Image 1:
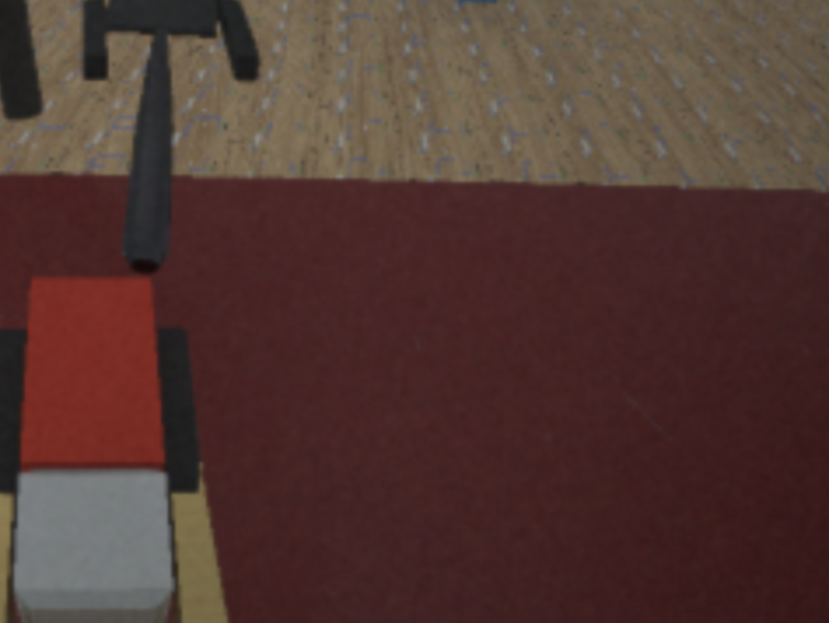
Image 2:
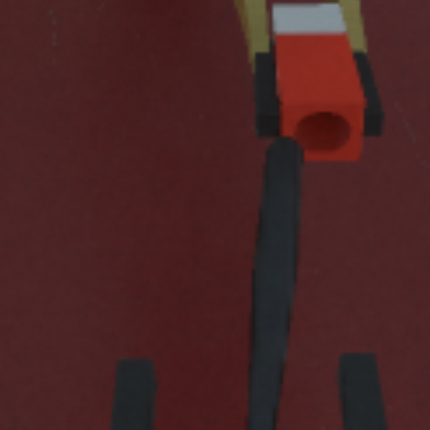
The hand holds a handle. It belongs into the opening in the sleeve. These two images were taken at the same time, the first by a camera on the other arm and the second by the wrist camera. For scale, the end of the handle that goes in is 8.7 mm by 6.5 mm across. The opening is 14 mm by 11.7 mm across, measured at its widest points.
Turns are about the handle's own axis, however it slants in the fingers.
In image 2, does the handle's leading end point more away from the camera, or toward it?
away
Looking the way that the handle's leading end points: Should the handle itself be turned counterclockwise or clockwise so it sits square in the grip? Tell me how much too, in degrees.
0 degrees
